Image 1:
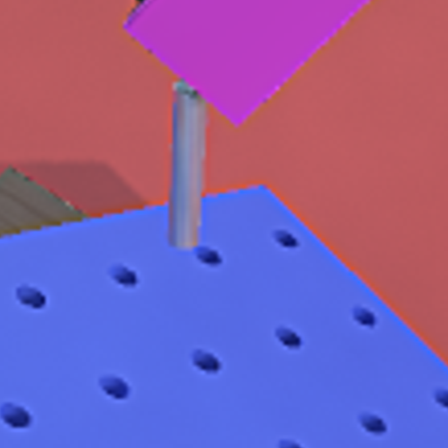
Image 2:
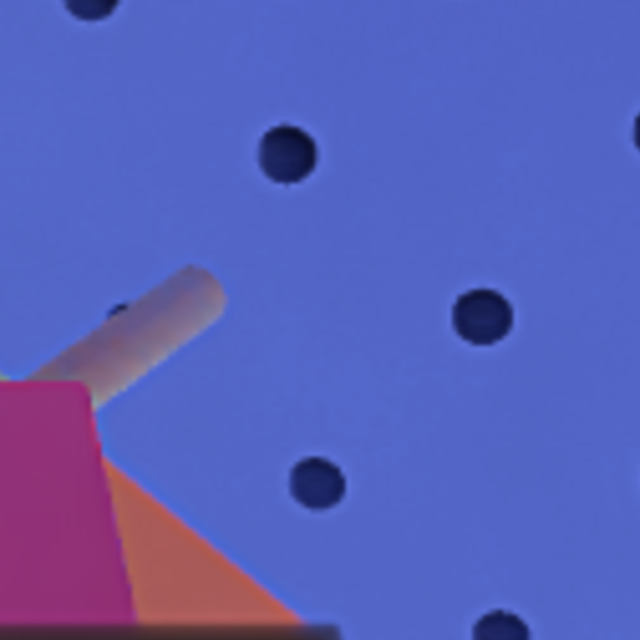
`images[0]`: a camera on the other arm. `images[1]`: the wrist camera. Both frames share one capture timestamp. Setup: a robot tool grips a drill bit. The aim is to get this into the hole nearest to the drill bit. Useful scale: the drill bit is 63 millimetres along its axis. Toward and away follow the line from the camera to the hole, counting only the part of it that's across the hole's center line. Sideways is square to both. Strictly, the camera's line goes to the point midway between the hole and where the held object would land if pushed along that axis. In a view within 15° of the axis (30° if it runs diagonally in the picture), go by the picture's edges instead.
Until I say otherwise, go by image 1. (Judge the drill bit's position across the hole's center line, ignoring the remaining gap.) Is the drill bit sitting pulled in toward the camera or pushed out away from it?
Pulled in toward the camera, 2 mm.
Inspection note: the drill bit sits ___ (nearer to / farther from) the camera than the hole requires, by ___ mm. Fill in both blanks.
Nearer to, 2 mm
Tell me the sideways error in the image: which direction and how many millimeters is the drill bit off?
Left, 1 mm
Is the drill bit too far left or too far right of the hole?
left
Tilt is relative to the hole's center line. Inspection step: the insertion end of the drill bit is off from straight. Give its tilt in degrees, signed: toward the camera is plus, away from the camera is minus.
-8°
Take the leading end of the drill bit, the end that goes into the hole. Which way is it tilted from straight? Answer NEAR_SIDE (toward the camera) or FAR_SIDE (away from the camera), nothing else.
FAR_SIDE
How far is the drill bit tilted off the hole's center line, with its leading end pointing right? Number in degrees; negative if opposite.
20
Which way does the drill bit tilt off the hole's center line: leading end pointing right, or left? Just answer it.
Right
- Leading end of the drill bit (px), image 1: (183, 241)
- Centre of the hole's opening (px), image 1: (114, 386)
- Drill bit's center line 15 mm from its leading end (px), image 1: (187, 160)
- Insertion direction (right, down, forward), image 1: [-0.40, 0.66, 0.63]
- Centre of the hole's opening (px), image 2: (286, 154)
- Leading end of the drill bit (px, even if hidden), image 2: (201, 292)
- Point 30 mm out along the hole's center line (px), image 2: (223, 271)
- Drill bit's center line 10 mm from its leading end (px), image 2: (130, 343)
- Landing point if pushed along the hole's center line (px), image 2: (268, 170)
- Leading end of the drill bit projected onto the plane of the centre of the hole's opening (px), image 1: (104, 388)
